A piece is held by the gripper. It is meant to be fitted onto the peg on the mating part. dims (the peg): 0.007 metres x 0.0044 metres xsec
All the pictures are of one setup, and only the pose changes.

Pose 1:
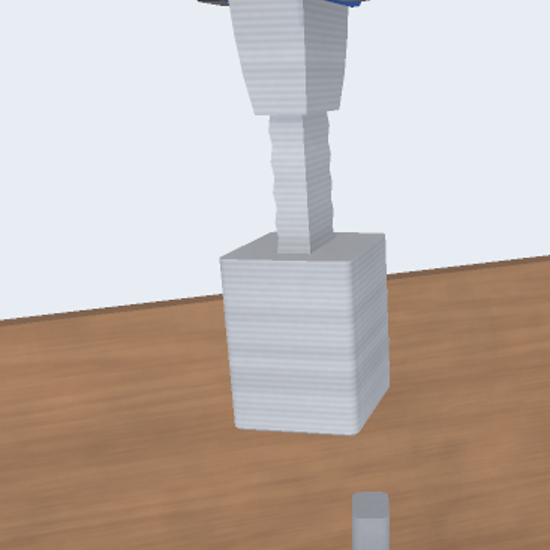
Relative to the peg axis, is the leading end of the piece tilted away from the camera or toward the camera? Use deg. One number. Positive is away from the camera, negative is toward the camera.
0

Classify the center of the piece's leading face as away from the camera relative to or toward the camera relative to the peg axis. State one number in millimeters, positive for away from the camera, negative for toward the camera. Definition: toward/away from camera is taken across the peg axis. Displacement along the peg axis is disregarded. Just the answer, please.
0.9

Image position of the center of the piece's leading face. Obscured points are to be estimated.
(317, 406)

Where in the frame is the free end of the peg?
(370, 504)

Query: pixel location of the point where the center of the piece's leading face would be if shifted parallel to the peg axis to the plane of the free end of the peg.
(319, 502)

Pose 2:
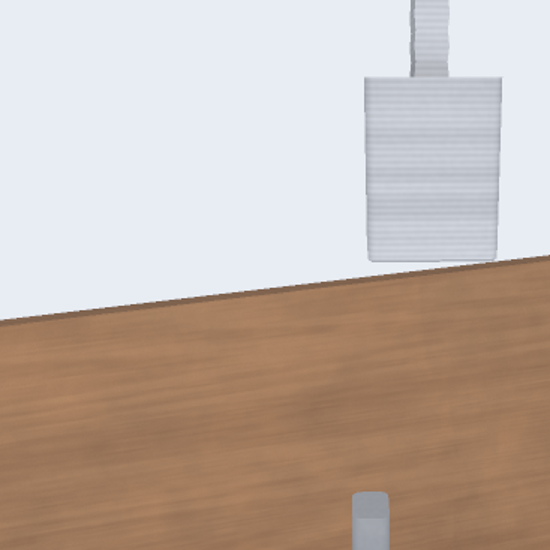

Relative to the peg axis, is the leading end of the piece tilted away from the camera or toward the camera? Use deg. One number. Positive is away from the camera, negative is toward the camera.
0

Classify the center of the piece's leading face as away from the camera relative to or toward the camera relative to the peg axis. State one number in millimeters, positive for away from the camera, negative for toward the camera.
6.4

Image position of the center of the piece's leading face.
(427, 248)

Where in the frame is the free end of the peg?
(370, 504)

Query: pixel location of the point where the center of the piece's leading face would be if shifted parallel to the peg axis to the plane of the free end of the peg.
(423, 481)

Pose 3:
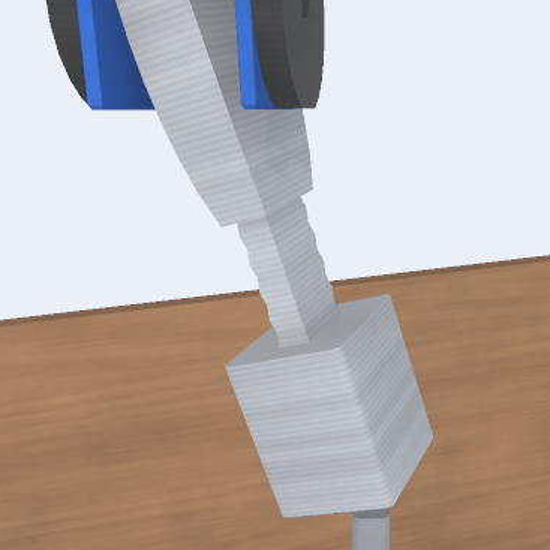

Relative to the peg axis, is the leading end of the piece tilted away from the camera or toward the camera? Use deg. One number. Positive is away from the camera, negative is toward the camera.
1

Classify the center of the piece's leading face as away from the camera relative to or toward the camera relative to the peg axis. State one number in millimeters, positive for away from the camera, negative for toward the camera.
-1.1

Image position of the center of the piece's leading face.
(361, 476)

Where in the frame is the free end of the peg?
(370, 504)

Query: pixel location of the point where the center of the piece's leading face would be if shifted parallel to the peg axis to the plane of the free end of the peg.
(361, 509)

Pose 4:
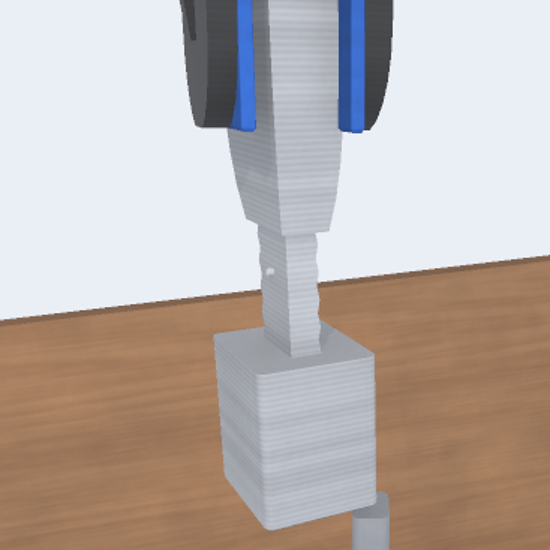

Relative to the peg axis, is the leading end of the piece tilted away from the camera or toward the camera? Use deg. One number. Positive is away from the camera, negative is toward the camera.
1

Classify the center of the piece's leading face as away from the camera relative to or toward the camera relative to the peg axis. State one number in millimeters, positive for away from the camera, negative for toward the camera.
3.8

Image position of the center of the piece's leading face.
(298, 489)

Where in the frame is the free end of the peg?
(370, 504)

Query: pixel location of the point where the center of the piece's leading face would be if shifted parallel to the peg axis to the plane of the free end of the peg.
(298, 492)

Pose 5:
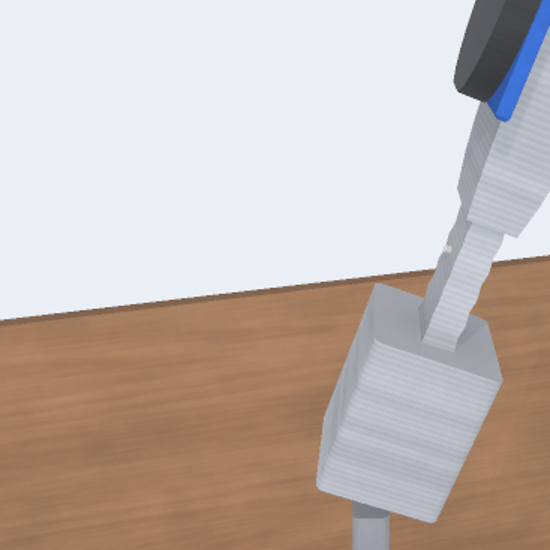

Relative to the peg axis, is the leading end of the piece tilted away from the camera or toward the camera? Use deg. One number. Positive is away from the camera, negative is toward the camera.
8

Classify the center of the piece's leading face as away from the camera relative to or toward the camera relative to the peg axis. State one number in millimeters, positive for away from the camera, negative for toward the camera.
-1.2

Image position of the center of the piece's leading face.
(376, 467)

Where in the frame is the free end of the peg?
(370, 504)

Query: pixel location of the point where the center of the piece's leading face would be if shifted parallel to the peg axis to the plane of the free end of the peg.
(376, 509)

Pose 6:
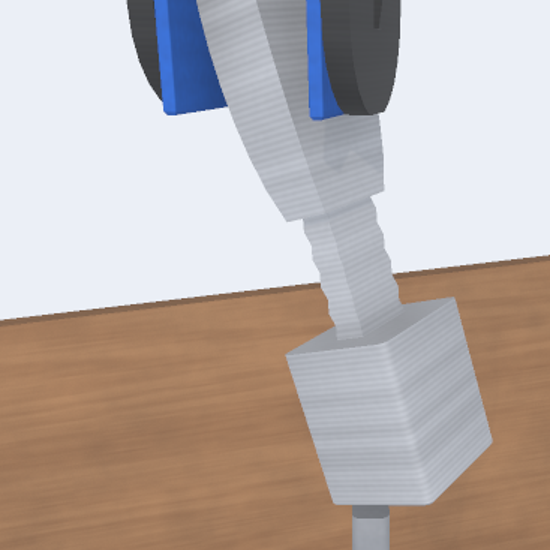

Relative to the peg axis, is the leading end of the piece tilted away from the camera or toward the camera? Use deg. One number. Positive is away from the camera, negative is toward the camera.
-3

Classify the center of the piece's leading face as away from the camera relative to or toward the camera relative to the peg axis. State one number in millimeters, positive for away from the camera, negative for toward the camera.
0.8

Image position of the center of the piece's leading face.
(415, 473)

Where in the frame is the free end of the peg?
(370, 504)

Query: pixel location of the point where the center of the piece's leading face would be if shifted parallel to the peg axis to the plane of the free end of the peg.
(414, 501)

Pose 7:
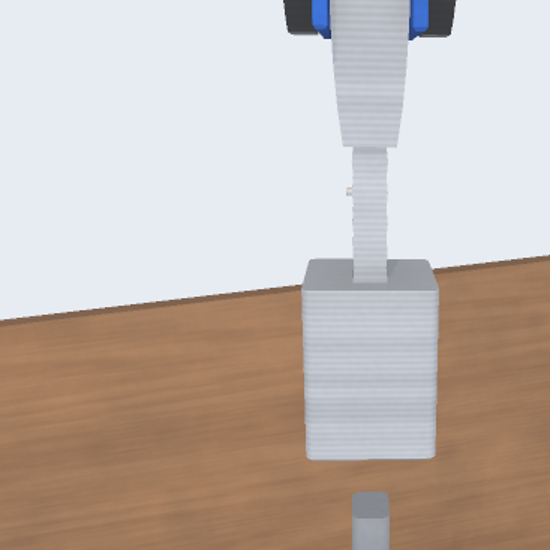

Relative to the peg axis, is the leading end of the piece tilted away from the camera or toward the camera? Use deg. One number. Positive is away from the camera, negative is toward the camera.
0

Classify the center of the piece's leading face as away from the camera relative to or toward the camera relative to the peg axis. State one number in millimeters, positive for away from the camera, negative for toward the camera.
0.0

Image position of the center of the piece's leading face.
(370, 432)

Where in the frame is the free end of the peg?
(370, 504)

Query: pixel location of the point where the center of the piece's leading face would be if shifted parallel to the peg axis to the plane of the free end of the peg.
(370, 504)
